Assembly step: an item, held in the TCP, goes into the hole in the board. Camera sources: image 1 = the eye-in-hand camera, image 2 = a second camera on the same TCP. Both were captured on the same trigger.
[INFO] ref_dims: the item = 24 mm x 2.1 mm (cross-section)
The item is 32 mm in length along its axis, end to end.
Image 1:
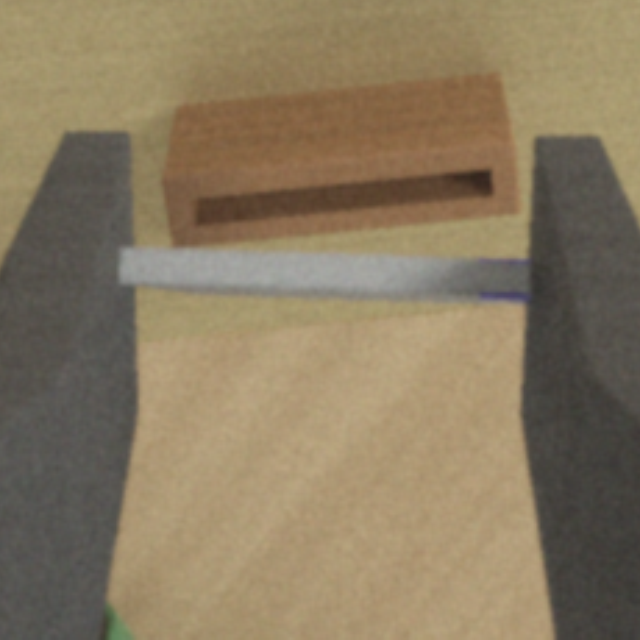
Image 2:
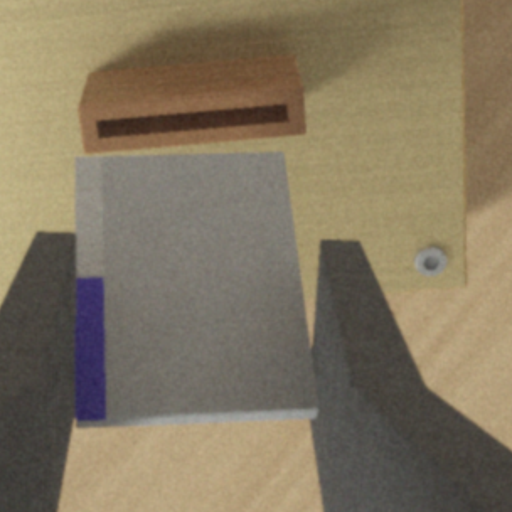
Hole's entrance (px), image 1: (342, 197)
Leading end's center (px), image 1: (360, 285)
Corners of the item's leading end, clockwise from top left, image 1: (200, 266), (523, 276), (523, 305), (199, 295)
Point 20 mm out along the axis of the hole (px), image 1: (342, 329)
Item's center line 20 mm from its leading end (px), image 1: (339, 277)
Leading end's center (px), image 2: (179, 158)
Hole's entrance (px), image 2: (192, 121)
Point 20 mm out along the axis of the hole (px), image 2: (191, 184)
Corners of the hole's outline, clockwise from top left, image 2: (95, 120), (288, 103), (289, 122), (97, 138)
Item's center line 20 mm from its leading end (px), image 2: (190, 312)
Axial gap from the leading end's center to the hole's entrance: 13.4 mm
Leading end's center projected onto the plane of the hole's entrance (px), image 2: (181, 118)
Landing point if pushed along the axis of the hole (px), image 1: (359, 201)
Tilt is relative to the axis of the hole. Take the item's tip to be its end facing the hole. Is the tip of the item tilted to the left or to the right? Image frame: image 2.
The tip is tilted to the left.
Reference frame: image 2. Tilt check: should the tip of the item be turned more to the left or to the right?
right
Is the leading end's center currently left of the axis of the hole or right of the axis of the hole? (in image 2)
Left
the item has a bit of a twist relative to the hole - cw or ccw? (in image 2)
cw
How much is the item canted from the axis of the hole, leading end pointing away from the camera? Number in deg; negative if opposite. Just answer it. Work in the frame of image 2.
-32
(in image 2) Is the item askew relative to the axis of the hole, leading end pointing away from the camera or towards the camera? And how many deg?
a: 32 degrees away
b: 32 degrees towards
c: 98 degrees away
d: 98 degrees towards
b
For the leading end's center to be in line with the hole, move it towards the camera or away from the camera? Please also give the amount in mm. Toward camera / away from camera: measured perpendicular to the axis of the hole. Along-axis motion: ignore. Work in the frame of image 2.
0.3 mm away
